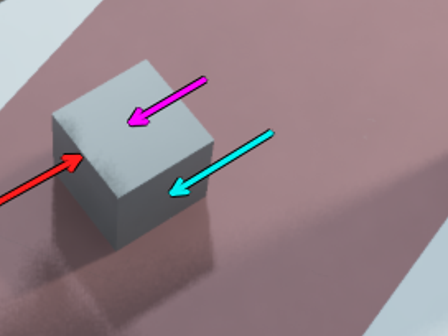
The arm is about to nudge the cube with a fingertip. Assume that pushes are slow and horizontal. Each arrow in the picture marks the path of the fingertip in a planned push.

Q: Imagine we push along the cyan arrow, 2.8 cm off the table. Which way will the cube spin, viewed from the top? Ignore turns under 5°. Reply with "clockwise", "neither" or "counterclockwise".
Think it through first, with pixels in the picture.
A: The push goes from [270, 133] to [172, 193].
In the picture, it goes mostly left.
The center of mass is at [131, 156].
The push's line passes below the center of mass.
Pushing left, below the center of mass, turns it clockwise.
Answer: clockwise
